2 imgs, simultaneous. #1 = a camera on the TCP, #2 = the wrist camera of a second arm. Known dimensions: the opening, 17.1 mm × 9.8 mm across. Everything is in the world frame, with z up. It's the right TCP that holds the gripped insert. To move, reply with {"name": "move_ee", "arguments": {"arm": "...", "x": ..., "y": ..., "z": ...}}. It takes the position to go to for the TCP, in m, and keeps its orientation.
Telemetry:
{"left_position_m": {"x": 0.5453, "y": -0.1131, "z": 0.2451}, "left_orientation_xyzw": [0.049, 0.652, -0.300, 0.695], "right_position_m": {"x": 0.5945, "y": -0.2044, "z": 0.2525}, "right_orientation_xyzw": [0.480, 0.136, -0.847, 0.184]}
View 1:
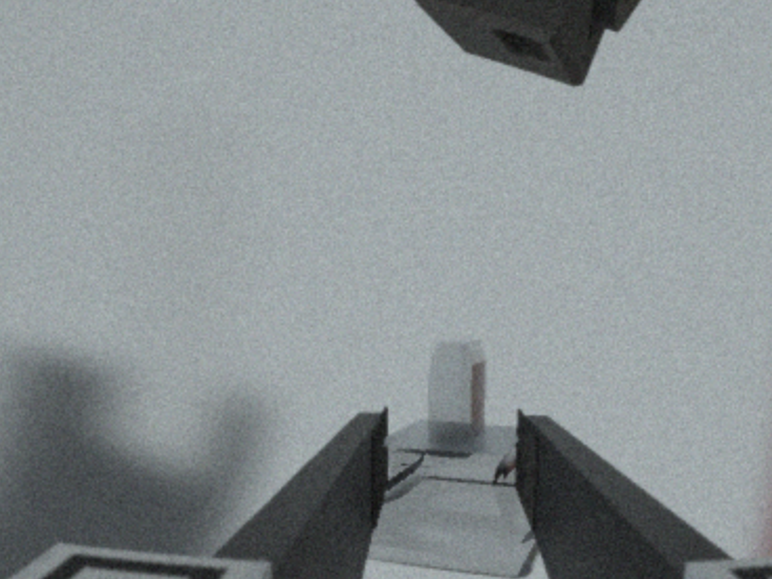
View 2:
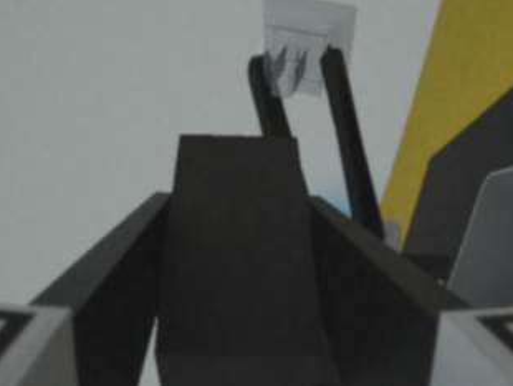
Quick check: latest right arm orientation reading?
[0.480, 0.136, -0.847, 0.184]
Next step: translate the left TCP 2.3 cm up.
{"name": "move_ee", "arguments": {"arm": "left", "x": 0.5453, "y": -0.1131, "z": 0.2681}}
